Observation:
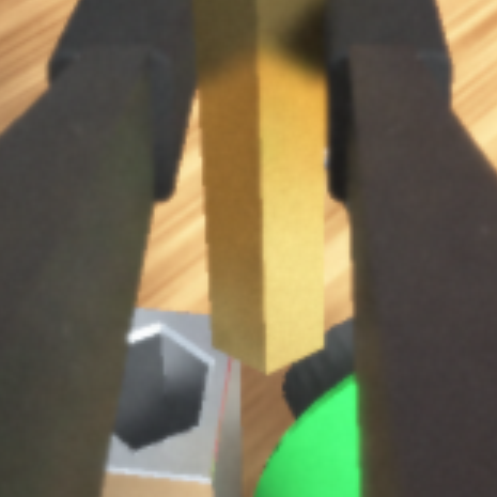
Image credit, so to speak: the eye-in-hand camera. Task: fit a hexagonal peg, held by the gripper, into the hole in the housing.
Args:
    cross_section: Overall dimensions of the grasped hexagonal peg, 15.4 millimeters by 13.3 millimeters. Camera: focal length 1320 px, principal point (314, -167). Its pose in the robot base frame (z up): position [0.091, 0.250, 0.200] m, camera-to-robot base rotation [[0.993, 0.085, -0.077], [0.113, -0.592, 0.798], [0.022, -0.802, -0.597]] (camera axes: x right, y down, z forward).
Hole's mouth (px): (147, 385)
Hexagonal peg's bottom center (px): (268, 321)
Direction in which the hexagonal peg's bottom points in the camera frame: [0.00, 0.87, 0.49]
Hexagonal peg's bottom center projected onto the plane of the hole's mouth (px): (268, 364)
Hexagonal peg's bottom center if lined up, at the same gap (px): (143, 342)

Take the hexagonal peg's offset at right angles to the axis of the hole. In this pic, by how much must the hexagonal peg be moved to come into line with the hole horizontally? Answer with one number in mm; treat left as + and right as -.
+15.1 mm

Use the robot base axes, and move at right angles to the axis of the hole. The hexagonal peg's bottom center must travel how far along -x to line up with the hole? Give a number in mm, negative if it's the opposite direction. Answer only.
14.4

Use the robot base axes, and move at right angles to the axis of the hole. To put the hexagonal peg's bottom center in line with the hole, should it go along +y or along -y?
-y

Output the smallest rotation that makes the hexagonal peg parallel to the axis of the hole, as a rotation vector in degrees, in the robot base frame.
[7, 2, 0]

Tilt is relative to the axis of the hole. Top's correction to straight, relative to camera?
8° toward the camera.

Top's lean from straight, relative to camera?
8° away from the camera.

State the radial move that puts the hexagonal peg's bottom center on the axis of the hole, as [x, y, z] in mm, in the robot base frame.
[-14.4, -4.7, 0.0]

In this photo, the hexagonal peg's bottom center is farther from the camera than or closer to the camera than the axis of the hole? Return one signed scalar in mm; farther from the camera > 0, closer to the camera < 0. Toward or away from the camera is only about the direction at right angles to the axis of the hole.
1.4

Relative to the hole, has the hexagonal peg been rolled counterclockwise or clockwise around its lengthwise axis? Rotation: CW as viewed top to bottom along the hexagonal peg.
Counterclockwise
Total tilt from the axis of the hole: 8 degrees
